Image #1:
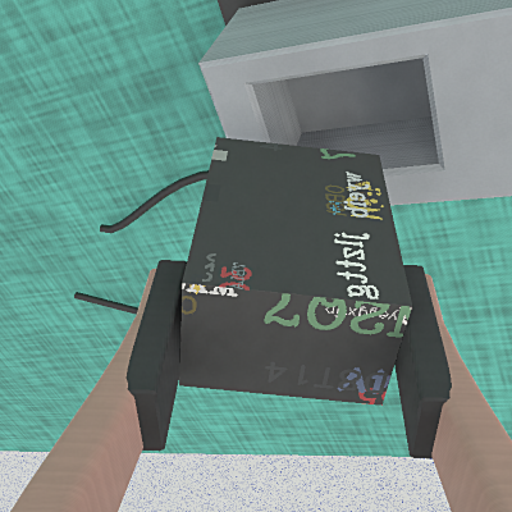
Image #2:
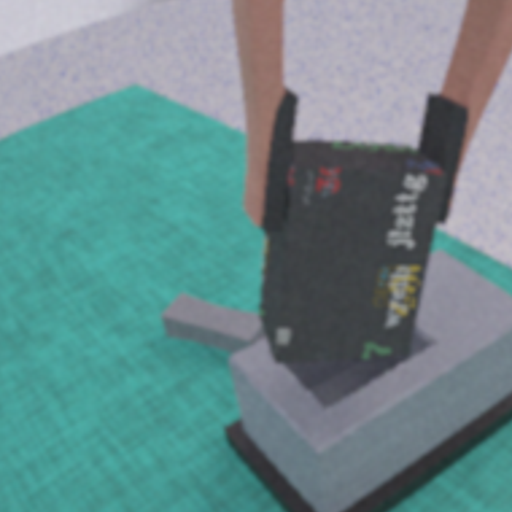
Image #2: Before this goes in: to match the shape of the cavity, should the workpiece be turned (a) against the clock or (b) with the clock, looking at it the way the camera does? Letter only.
a
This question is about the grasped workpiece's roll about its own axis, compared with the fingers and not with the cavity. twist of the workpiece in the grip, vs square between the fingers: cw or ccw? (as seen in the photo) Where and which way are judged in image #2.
cw
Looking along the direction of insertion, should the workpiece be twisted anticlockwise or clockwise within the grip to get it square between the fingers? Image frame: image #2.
anticlockwise
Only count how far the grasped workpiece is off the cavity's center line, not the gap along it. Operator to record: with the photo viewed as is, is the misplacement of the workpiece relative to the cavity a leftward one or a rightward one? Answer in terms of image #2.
Leftward
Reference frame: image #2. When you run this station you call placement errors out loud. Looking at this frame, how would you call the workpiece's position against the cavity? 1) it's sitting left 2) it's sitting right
1
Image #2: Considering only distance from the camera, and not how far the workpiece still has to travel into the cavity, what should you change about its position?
Move it farther from the camera
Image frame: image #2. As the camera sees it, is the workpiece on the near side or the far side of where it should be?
the near side
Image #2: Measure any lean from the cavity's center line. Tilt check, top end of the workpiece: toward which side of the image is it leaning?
Right
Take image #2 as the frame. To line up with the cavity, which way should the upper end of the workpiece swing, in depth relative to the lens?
Toward the lens
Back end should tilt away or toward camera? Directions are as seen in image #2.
toward
